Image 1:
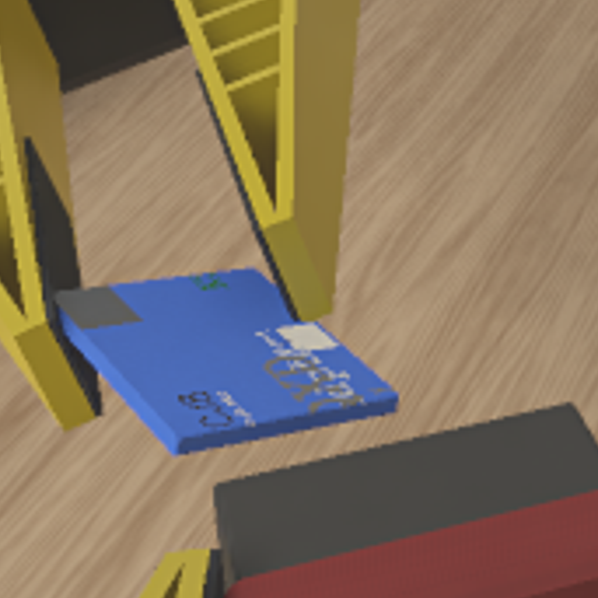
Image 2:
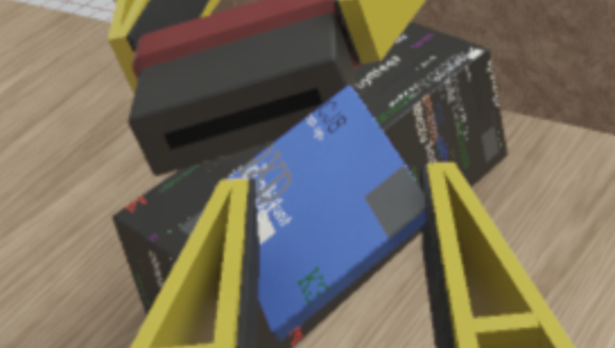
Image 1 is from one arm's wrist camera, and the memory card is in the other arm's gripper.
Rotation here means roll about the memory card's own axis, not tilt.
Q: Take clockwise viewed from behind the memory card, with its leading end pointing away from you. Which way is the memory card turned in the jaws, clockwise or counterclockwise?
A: Counterclockwise

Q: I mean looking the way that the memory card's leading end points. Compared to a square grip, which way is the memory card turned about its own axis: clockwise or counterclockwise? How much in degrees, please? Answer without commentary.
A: Counterclockwise, 30°

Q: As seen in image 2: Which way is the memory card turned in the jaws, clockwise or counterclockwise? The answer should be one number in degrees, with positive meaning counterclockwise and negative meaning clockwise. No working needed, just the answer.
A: 30
